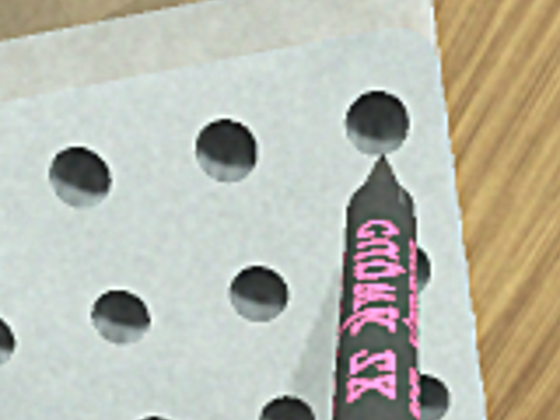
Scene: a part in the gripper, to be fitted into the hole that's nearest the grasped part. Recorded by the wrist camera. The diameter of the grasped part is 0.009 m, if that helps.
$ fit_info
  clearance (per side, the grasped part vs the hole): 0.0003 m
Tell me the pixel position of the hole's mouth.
(377, 124)
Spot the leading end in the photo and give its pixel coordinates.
(382, 157)
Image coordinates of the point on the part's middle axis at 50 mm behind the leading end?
(378, 312)
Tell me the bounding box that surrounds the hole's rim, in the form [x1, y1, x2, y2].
[345, 90, 409, 156]
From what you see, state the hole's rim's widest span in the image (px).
66 px
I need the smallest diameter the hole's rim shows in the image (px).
63 px
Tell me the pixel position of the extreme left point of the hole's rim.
(345, 124)
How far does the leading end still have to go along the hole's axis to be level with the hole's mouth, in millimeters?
15.0 mm
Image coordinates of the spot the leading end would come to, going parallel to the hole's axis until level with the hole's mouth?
(382, 124)
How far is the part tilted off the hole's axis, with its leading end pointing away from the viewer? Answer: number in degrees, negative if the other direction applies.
-1
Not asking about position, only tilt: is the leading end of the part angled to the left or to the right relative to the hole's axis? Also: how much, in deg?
Right, 1 deg
